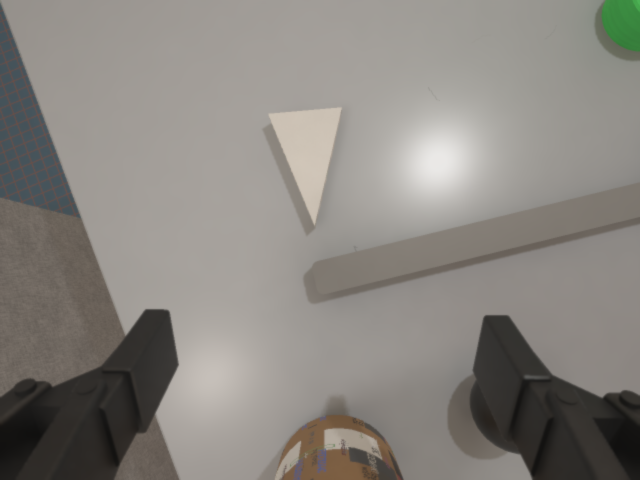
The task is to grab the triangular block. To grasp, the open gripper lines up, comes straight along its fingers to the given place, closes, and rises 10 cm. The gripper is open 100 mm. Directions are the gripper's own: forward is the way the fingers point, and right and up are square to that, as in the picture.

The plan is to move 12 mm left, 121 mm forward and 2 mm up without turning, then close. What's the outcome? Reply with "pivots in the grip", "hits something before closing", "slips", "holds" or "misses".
misses

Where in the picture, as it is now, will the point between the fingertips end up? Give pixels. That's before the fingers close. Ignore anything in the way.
(306, 210)
